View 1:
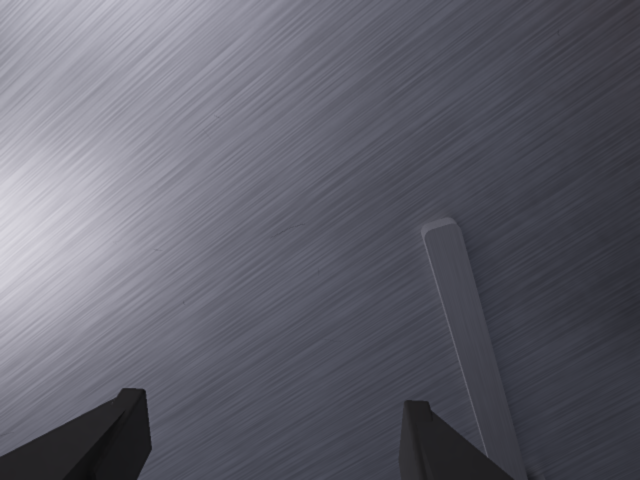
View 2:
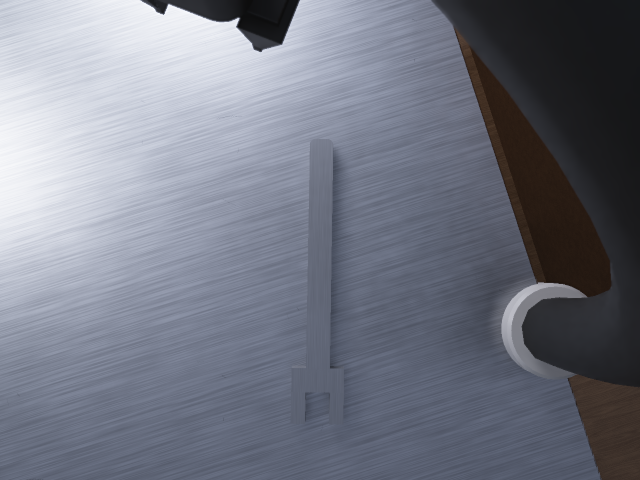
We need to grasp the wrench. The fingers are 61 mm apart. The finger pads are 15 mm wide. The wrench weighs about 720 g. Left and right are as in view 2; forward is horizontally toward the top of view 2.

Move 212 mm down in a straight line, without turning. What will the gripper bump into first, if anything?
The table
